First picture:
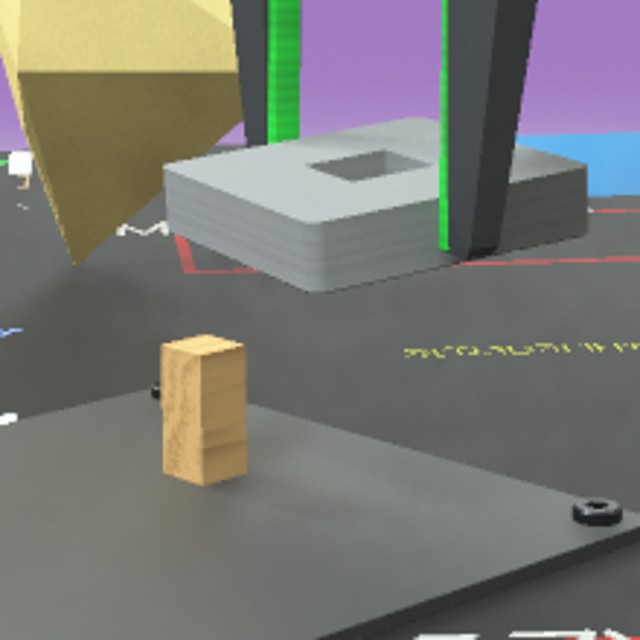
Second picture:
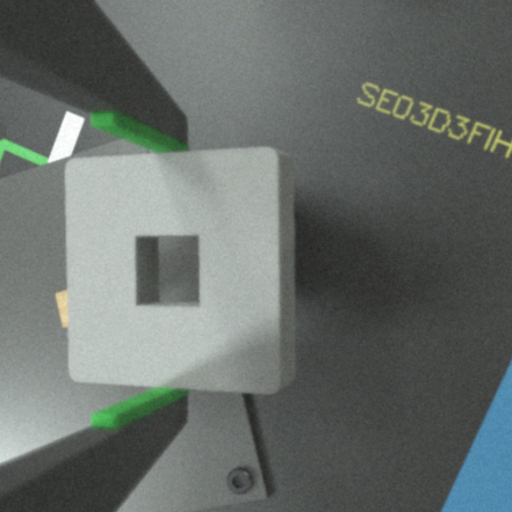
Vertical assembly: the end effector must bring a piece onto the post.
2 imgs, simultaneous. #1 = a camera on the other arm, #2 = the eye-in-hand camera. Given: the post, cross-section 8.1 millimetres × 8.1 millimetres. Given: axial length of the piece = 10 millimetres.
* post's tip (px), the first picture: (202,344)
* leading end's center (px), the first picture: (372,232)
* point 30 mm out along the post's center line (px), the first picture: (198,125)
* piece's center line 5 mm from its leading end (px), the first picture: (370,198)
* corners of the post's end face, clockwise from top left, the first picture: (160,344), (205,334), (245,344), (200,355)
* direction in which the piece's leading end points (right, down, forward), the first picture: [0.08, 0.96, 0.26]
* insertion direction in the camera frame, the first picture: [0.03, 0.98, 0.20]
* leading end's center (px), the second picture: (188,269)
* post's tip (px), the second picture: (74,306)
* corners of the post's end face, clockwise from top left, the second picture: (55,293), (86,285), (94,319), (63,327)
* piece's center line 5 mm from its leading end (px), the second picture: (178,270)
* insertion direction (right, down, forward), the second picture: [0.28, -0.01, 0.96]
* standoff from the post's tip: 10.7 mm
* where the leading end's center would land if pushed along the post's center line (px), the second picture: (206,268)
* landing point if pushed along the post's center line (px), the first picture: (372,304)

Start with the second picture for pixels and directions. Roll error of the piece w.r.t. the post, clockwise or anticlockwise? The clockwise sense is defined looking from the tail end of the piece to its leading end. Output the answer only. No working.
clockwise

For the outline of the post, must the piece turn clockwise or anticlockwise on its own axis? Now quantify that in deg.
anticlockwise, 14 degrees

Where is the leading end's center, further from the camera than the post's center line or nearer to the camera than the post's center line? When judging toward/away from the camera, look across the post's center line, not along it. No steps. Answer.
nearer

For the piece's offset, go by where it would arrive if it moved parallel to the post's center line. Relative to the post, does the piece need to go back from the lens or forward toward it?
Back from the lens, 32.5 mm.

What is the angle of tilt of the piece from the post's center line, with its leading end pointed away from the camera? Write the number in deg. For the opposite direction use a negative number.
-5

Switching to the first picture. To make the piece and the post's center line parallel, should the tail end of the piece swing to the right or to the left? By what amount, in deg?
right, 3 degrees

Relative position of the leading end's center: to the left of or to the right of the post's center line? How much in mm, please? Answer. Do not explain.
right, 23.8 mm

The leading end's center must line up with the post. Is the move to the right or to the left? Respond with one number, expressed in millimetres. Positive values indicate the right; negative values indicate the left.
-23.8
